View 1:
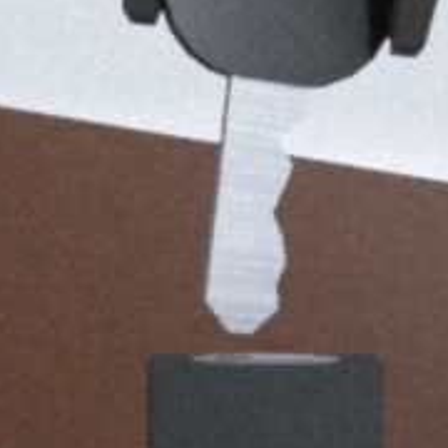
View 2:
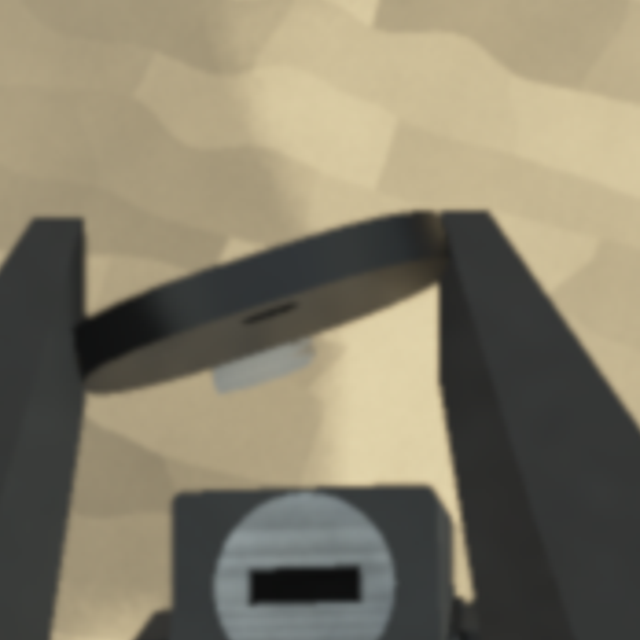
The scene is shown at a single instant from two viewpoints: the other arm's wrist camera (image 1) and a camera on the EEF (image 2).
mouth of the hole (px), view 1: [265, 358]
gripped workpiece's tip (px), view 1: [237, 331]
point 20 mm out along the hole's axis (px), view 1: [266, 143]
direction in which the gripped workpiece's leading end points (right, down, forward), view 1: [-0.12, 0.98, 0.17]
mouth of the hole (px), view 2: [304, 585]
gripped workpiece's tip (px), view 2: [263, 368]
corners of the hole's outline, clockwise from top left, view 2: [247, 568], [361, 564], [361, 602], [247, 606]
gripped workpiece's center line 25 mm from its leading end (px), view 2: [263, 330]
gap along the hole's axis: 2 mm
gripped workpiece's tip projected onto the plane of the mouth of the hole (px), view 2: [266, 371]
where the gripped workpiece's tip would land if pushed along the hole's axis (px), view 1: [237, 348]

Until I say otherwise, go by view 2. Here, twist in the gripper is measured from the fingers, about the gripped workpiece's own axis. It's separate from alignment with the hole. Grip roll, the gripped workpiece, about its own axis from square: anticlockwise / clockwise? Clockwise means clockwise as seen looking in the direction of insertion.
anticlockwise

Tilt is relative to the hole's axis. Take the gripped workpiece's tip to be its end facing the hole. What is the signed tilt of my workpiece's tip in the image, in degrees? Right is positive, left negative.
-7°

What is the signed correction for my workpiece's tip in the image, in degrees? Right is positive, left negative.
7°

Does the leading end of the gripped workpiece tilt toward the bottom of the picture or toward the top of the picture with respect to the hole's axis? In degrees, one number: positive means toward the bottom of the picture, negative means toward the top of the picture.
-1

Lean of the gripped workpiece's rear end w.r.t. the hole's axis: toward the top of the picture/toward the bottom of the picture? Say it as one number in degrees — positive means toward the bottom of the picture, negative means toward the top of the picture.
+1

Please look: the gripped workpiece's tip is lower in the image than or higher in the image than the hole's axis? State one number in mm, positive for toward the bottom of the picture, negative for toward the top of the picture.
-17

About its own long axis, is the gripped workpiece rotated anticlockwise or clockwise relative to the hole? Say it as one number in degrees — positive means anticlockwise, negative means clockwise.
+17

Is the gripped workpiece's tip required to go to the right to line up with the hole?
yes

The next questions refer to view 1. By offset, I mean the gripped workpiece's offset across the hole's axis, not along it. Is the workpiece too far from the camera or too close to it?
Too far from the camera, by 17 mm.
